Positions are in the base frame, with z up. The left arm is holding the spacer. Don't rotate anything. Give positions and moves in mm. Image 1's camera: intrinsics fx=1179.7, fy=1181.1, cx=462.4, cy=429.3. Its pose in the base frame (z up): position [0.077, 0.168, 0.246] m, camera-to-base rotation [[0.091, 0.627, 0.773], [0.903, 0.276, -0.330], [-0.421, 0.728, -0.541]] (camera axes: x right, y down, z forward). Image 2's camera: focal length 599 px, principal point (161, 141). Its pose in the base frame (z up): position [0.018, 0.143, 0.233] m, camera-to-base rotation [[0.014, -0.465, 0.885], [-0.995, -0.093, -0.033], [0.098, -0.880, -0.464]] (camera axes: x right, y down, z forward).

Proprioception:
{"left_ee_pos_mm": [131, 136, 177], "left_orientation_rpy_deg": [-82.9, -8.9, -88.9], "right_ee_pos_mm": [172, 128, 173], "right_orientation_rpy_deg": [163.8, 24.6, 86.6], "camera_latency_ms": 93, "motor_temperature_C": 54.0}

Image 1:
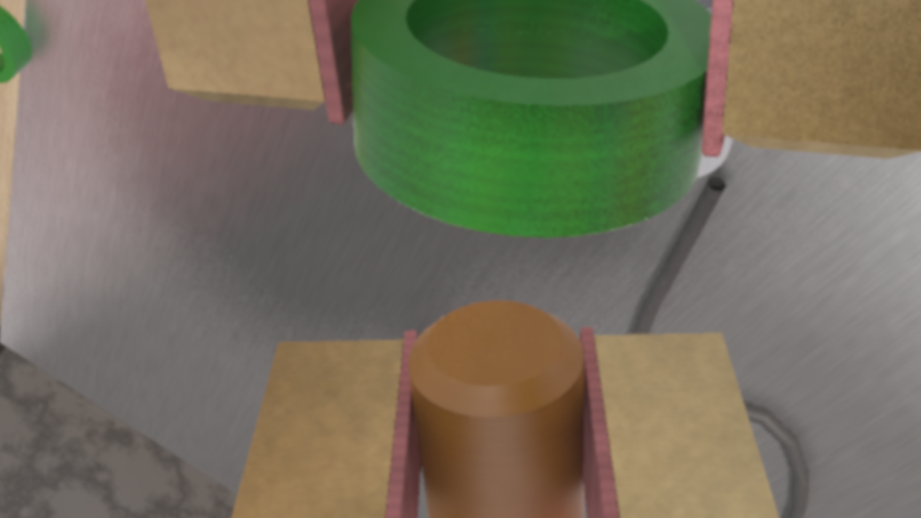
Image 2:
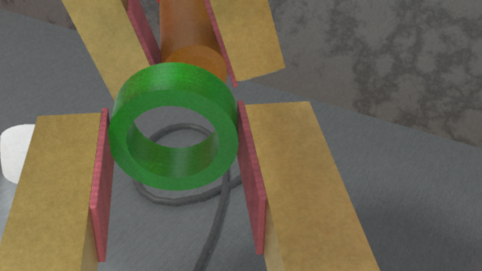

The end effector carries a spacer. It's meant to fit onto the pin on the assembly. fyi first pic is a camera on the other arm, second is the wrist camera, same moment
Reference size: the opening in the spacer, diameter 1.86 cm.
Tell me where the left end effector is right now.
[131, 136, 177]
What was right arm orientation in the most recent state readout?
[163.8, 24.6, 86.6]
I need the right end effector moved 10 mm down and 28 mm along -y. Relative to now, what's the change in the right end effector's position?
[0, -28, -10]
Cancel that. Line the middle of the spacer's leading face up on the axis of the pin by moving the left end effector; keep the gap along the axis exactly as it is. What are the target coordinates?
[132, 130, 173]
